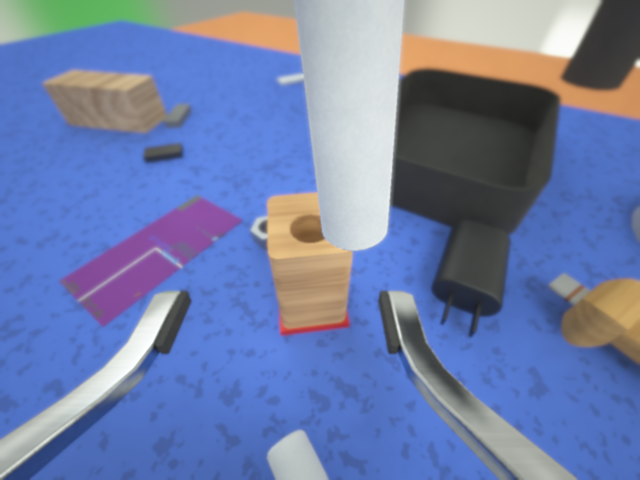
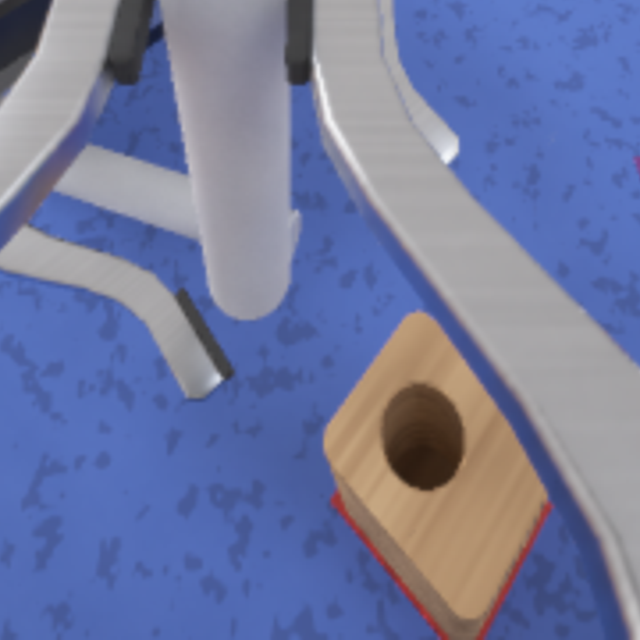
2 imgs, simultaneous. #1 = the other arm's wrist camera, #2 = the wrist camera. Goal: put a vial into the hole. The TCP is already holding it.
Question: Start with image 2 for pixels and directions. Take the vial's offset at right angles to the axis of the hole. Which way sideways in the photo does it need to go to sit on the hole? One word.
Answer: right

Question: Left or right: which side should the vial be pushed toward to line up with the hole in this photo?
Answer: right

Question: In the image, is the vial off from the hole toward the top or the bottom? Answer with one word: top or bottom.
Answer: top

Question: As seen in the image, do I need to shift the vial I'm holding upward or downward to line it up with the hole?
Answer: downward

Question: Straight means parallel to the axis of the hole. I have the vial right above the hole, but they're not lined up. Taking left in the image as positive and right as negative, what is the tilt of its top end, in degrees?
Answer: -7°

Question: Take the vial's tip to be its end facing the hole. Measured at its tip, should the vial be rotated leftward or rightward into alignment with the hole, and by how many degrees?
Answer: Rightward, 7°
